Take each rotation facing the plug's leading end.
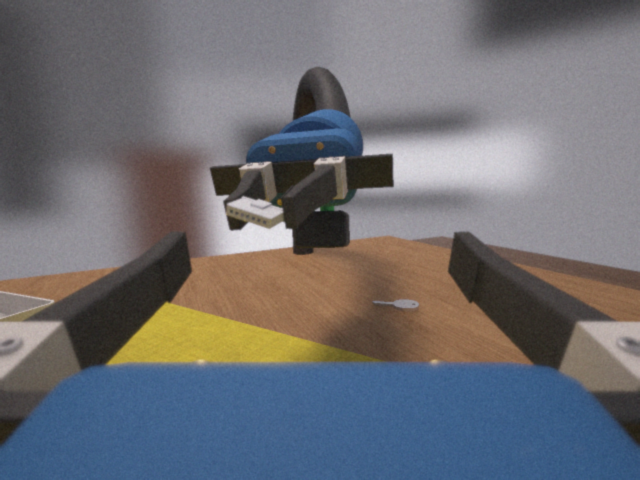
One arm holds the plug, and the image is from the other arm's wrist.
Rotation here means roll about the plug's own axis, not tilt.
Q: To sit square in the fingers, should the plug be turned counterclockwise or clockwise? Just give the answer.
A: Counterclockwise
